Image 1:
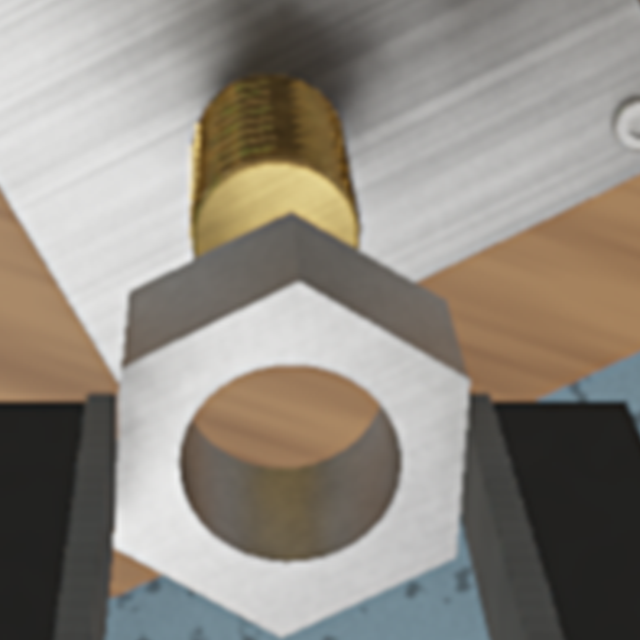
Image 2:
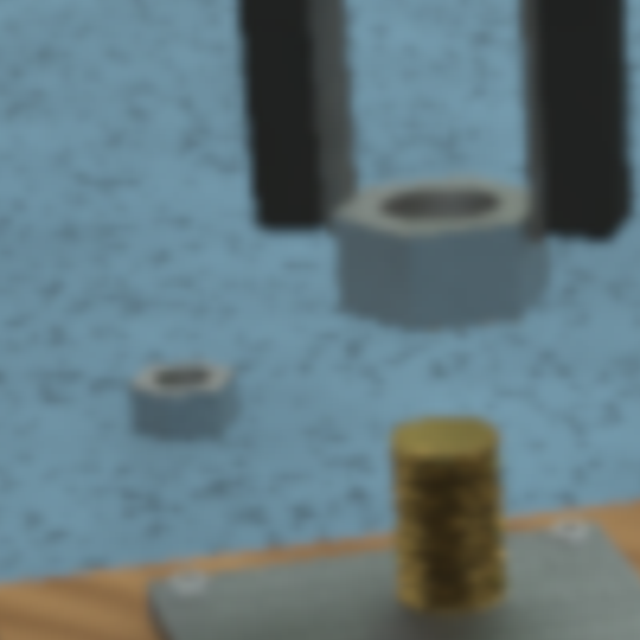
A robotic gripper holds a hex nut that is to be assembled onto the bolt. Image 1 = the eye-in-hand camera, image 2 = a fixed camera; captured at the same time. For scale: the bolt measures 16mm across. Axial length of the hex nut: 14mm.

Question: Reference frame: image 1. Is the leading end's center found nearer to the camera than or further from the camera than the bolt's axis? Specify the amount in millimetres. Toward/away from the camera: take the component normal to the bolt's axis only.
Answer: Further, 4 mm
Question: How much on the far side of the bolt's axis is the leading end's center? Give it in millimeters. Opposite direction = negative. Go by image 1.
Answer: 4
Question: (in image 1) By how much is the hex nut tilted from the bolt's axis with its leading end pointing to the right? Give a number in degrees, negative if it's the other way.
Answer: 0
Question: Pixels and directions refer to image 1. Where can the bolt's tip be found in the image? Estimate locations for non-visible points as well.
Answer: [276, 239]
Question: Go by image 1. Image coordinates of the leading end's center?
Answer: [283, 376]
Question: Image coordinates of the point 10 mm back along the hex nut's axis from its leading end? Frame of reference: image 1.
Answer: [288, 439]
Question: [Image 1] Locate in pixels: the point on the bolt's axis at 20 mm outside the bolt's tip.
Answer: [284, 343]
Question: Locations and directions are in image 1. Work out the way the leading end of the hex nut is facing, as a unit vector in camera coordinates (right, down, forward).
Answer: [0.00, -0.26, 0.97]
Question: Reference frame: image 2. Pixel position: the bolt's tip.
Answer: [444, 432]
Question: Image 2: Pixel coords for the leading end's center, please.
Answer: [445, 301]
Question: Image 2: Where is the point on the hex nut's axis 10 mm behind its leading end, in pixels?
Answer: [441, 230]
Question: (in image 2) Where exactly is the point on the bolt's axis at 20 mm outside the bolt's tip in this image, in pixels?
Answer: [436, 291]
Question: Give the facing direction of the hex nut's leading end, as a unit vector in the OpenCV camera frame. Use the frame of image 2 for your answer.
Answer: [0.04, 0.91, 0.42]
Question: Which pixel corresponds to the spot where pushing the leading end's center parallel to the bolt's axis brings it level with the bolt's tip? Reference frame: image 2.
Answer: [452, 421]
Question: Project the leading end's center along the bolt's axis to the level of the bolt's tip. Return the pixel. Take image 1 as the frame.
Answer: [276, 284]
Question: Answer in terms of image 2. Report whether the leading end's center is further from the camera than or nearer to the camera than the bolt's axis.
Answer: Further
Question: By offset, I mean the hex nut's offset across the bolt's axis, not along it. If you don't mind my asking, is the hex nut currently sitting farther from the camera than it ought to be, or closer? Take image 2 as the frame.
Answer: farther
